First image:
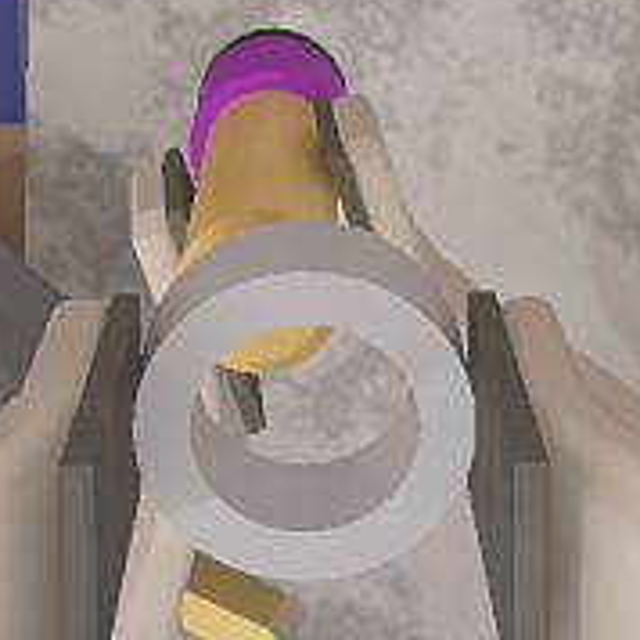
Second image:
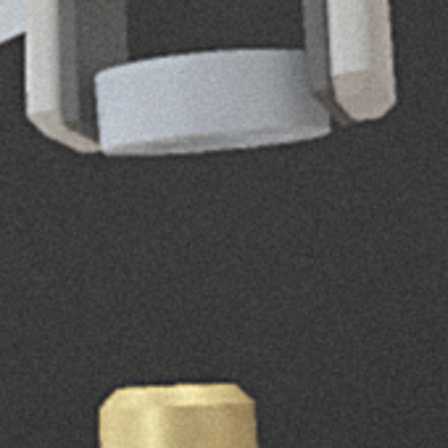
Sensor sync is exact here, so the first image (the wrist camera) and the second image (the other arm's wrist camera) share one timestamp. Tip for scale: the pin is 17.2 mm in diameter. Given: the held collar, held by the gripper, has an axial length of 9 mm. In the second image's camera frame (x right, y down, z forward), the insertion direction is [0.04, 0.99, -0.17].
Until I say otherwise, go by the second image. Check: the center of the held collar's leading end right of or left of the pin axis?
right
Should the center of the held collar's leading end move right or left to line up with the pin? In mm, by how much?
5.8 mm left
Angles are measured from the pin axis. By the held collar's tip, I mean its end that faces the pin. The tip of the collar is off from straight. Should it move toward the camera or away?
toward
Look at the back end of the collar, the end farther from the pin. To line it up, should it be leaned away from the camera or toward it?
Away
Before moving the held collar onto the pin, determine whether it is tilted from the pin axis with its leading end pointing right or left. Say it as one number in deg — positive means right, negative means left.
+2
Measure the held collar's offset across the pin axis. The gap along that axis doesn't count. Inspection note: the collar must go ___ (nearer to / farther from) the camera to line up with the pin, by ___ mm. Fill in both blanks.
Nearer to, 3.2 mm
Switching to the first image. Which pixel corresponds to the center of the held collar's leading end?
(304, 367)
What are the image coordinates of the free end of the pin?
(259, 298)
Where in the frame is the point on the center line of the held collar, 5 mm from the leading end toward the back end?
(304, 401)
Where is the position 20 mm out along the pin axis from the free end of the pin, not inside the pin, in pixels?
(253, 381)
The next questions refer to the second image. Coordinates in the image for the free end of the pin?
(176, 387)
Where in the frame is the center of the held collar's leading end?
(215, 143)
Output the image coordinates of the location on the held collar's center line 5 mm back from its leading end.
(211, 101)
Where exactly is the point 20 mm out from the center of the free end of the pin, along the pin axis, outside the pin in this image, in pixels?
(168, 211)
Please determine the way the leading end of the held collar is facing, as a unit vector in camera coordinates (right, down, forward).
[0.09, 1.00, -0.01]
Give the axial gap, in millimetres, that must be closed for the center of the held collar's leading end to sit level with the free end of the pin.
28.5 mm
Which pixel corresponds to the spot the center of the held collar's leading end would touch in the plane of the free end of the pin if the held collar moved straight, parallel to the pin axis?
(227, 386)
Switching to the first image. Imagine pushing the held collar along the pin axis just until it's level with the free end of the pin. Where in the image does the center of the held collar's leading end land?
(303, 251)
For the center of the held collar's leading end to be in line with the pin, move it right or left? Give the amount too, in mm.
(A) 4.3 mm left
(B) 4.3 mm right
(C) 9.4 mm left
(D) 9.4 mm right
A
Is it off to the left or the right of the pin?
right
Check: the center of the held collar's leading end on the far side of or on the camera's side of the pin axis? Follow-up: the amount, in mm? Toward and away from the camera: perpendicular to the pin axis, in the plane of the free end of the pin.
5.0 mm to the camera's side
